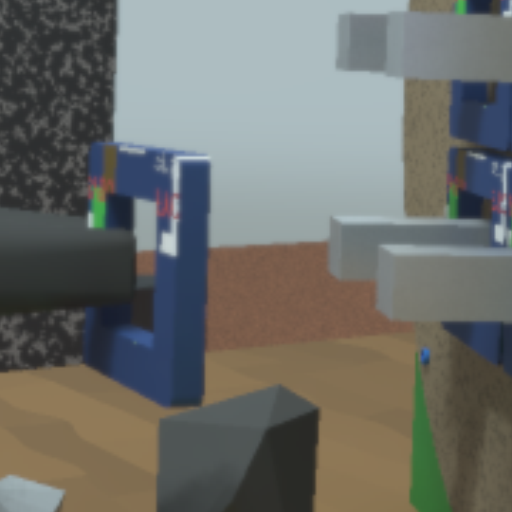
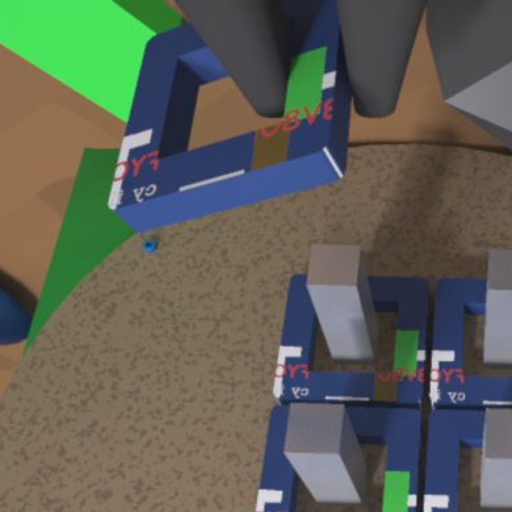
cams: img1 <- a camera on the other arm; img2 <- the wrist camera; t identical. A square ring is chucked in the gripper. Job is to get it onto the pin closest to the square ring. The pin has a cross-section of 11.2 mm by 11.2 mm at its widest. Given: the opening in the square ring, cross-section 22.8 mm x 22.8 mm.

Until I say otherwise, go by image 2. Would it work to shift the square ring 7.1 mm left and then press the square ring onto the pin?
No. That move goes the wrong way. Tilt the square ring's back end 16 degrees right and 6 degrees toward the camera, pivoting on its leading end. Move the square ring 7.1 mm right. Then push it straight on.
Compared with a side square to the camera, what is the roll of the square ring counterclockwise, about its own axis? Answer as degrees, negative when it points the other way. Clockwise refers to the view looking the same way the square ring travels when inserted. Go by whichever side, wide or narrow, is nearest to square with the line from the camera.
-31
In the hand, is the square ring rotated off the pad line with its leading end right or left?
right
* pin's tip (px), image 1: (385, 281)
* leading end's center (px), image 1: (159, 266)
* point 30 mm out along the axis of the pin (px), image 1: (211, 278)
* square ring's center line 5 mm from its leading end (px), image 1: (130, 266)
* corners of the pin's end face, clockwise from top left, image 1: (378, 244), (394, 254), (391, 320), (376, 308)
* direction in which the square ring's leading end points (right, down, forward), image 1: [0.91, 0.03, 0.41]
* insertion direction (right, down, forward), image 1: [0.99, 0.03, 0.13]
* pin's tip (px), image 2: (333, 264)
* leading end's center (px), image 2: (247, 117)
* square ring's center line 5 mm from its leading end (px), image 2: (229, 90)
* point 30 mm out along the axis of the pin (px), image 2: (302, 153)
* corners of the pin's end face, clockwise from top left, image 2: (311, 244), (360, 245), (356, 286), (306, 284)
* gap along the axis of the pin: 39.7 mm
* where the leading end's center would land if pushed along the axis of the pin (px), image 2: (304, 274)
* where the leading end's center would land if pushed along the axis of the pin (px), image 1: (395, 270)
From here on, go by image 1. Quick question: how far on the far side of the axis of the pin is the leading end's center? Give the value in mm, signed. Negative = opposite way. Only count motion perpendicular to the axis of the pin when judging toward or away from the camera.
-6.8
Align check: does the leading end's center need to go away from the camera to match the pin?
yes
